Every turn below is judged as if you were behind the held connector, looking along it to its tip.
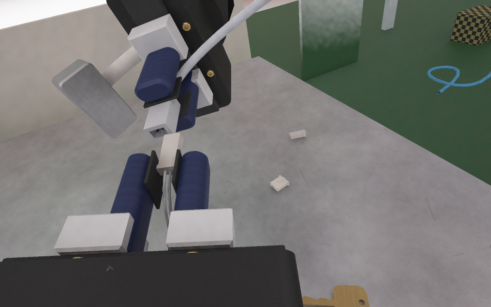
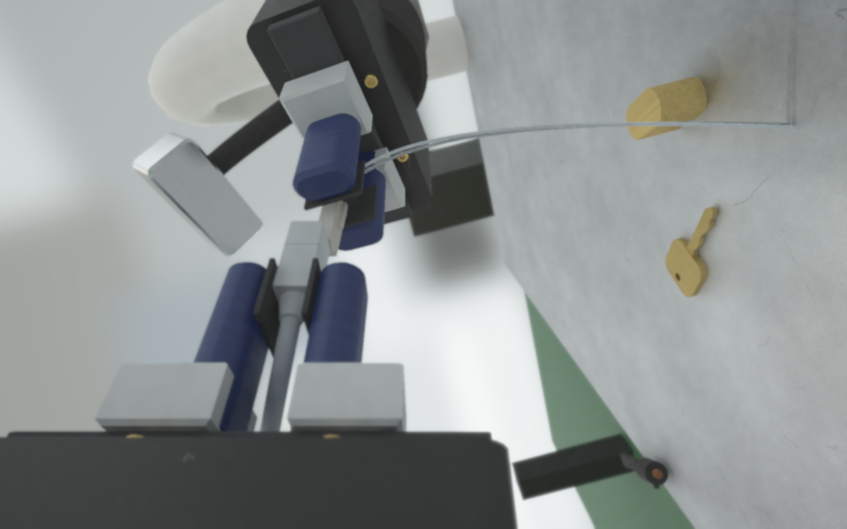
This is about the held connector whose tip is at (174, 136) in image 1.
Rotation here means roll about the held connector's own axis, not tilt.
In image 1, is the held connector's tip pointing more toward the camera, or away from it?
Away

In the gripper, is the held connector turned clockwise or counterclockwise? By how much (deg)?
Counterclockwise, 9.8 degrees

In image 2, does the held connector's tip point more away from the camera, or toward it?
Toward
